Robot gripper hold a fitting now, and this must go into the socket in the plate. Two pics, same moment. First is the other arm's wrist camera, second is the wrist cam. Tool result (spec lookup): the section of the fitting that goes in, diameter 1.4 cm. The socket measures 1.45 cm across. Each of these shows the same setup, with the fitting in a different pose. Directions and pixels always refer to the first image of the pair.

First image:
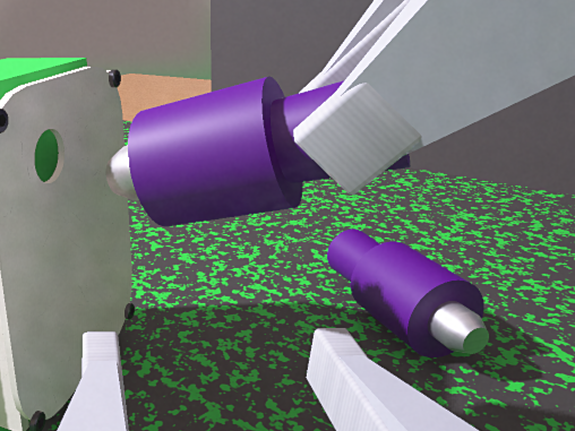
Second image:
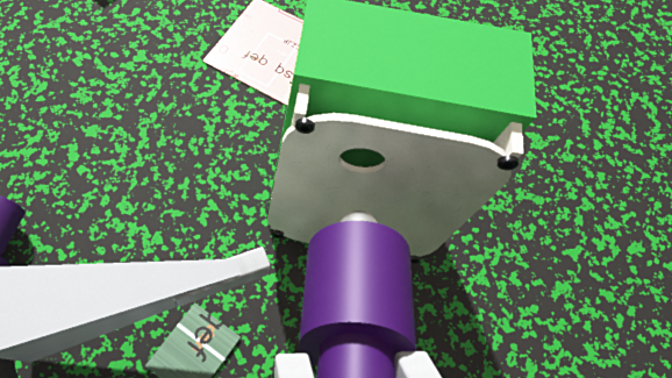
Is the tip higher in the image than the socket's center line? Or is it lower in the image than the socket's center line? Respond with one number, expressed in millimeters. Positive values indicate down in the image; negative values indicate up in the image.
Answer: +3.7

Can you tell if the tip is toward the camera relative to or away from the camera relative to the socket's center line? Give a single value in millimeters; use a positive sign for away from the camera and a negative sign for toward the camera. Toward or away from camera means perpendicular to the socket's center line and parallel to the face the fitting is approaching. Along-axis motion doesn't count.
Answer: +3.1

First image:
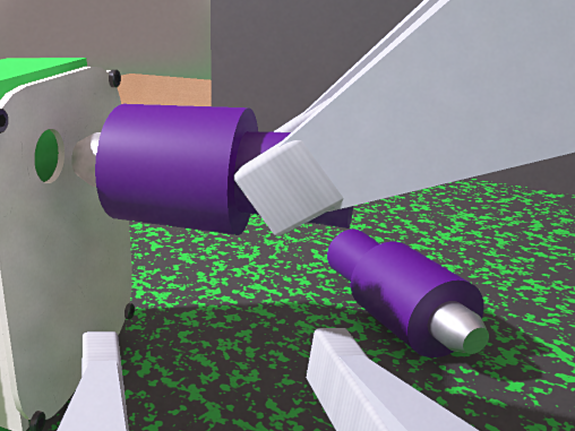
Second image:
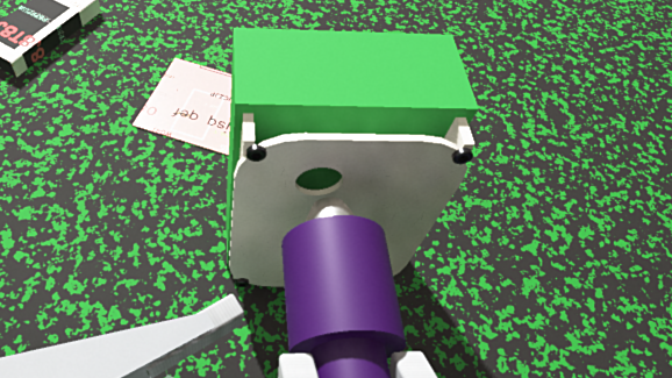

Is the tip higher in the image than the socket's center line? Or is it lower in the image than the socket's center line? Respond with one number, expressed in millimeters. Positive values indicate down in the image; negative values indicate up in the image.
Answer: -0.1

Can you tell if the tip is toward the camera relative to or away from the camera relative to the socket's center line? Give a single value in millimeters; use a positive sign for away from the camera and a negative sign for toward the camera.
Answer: +2.0

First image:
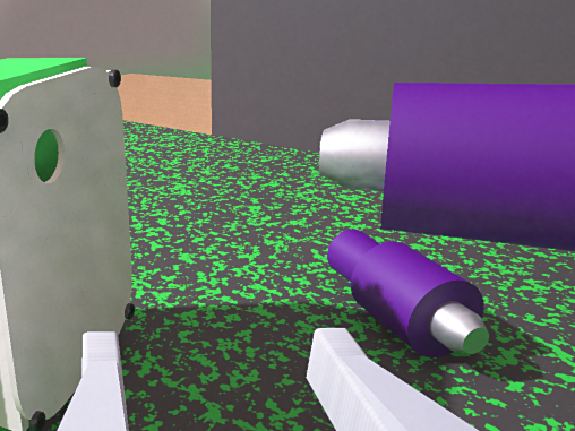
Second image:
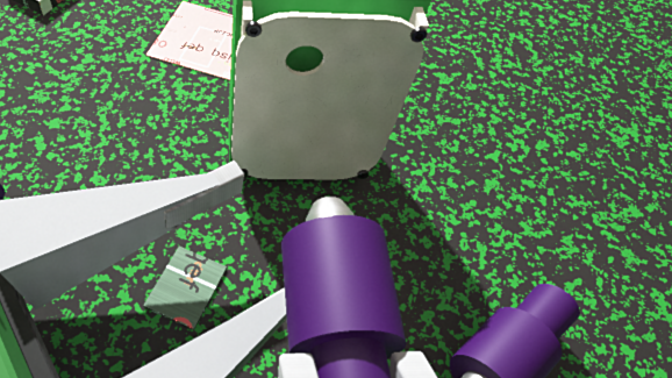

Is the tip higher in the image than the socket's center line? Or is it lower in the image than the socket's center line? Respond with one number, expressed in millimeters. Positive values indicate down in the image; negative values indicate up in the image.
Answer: -5.7

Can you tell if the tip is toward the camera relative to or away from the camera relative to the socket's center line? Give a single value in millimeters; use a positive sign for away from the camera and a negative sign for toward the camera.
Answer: -1.7

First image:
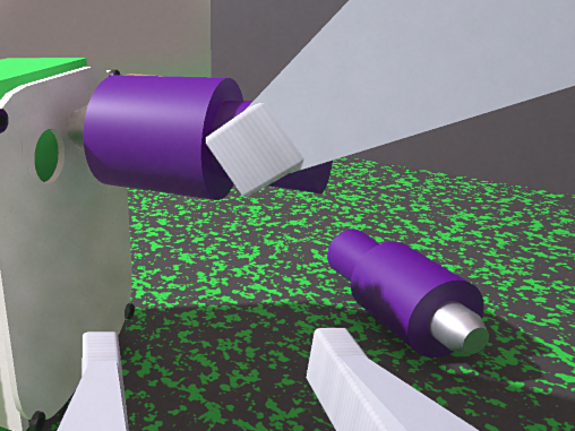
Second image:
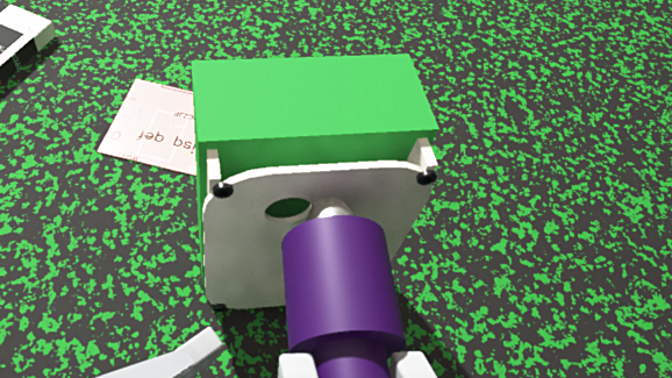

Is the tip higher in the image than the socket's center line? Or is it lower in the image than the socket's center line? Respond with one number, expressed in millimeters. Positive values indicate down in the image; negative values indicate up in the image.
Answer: -8.2

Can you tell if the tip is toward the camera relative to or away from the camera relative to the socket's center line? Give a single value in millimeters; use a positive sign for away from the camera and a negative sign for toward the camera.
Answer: +8.9
